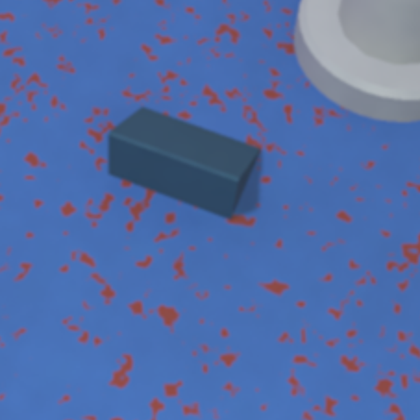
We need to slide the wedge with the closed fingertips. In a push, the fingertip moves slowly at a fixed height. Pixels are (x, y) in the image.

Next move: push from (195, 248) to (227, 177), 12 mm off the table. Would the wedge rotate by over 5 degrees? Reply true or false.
true
